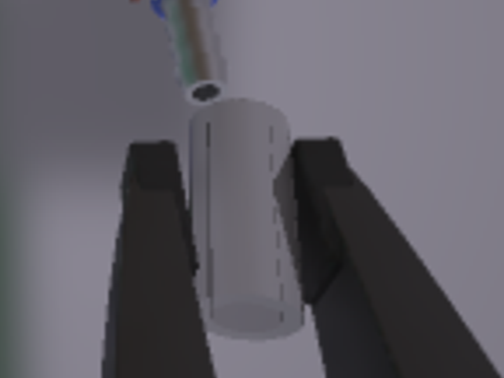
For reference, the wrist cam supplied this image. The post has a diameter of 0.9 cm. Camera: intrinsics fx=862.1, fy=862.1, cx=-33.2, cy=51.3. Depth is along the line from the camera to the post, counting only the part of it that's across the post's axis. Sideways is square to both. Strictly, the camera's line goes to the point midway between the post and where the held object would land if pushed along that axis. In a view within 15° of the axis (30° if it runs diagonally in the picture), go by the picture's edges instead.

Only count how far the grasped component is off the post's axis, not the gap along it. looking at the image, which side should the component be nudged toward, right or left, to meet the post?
left
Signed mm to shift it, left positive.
3.7 mm
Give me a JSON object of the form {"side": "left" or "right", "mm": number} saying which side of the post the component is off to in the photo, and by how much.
{"side": "right", "mm": 3.7}
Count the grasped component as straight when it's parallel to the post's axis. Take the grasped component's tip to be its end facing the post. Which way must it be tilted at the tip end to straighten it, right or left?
left
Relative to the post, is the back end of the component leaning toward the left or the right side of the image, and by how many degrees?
Toward the left side, 9.3 degrees
